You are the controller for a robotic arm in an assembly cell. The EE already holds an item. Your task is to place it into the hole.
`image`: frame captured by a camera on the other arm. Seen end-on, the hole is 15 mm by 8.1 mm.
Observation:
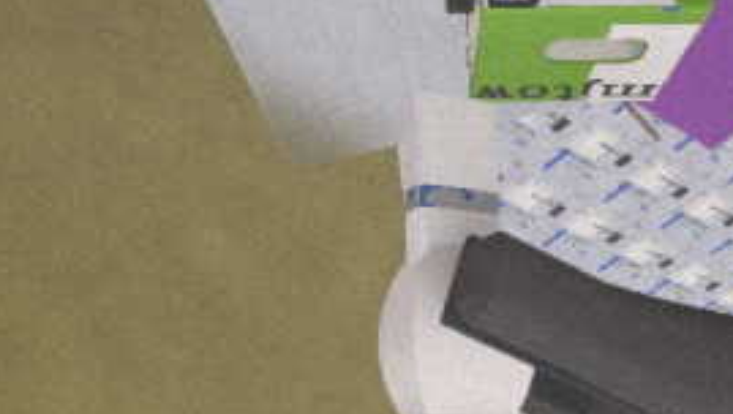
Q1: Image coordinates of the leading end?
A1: (450, 103)
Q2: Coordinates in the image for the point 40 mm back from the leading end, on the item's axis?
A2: (457, 381)
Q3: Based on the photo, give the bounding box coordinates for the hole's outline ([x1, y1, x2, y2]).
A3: [543, 38, 649, 64]
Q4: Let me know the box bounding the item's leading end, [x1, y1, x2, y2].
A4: [407, 91, 493, 115]
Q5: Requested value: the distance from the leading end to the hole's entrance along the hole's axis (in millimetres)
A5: 6.4 mm
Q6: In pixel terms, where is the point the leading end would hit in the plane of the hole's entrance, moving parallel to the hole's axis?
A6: (449, 64)
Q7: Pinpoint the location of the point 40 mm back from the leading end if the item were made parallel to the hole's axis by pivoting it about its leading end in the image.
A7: (457, 381)
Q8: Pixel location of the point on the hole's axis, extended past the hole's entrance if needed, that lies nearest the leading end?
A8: (599, 91)
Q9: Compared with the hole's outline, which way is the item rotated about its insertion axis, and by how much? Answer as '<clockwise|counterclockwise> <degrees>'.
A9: clockwise 24
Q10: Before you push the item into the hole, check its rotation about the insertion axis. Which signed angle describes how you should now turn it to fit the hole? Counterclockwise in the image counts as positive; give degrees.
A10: +24°
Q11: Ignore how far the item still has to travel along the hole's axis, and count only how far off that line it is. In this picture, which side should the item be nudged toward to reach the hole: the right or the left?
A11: It should be nudged toward the right.
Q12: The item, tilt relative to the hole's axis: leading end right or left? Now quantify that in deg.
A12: 0 degrees
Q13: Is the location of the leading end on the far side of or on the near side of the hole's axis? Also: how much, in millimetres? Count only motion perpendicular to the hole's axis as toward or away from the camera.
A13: far side, 0.9 mm
